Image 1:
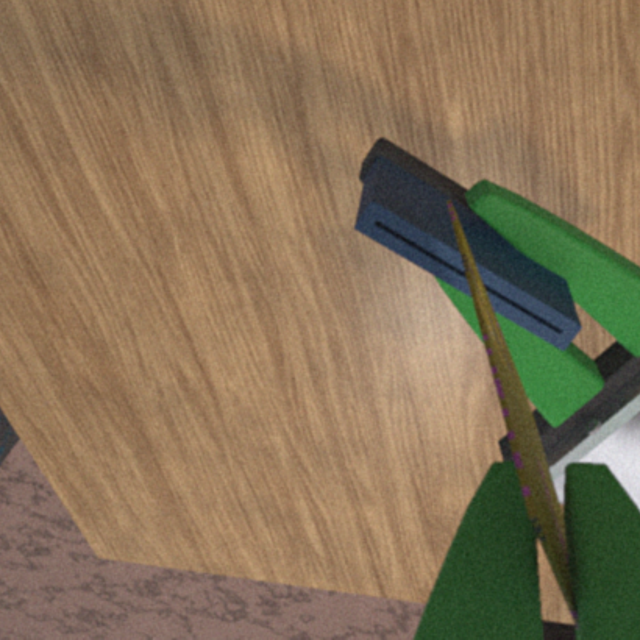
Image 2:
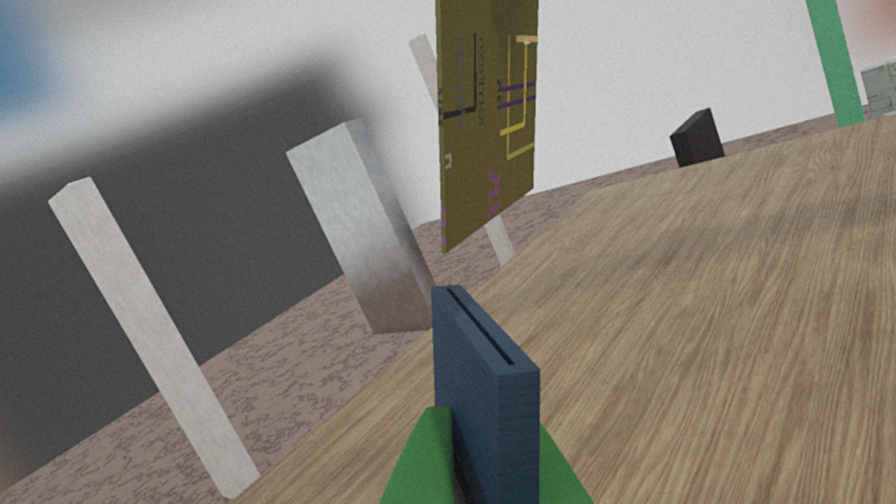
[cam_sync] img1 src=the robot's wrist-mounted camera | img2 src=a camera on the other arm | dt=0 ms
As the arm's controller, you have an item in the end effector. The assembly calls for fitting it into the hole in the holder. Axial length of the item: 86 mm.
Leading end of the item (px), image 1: [489, 304]
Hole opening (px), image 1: [471, 279]
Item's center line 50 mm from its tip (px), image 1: [535, 464]
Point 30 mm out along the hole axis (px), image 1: [478, 340]
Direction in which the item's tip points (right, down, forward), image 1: [-0.14, -0.48, 0.87]
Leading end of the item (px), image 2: [496, 215]
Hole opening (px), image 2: [473, 319]
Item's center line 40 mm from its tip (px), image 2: [497, 18]
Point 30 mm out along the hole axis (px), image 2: [471, 185]
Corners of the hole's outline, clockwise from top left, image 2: [446, 289], [451, 289], [514, 362], [507, 363]
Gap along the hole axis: 23 mm
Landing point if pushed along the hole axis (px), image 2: [496, 316]
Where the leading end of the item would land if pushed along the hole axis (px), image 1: [483, 260]

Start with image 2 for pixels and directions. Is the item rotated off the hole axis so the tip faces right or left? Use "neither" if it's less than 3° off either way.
neither

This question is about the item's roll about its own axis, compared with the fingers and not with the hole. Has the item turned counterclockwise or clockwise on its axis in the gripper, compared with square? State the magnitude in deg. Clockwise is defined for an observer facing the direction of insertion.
Counterclockwise, 17.9°

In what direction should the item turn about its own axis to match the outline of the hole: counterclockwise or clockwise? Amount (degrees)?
Counterclockwise, 37.1°

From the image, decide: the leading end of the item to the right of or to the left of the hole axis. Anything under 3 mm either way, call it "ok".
Right

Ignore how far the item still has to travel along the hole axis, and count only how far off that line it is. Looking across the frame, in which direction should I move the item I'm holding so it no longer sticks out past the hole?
To the left.

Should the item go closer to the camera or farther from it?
Closer

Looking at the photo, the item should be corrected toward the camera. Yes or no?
Yes

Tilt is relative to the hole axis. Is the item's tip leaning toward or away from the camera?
It's leaning away from the camera.

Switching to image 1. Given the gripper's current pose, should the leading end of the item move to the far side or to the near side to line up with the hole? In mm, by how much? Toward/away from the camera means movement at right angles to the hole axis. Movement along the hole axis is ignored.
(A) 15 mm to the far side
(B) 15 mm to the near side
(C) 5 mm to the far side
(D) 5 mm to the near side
C
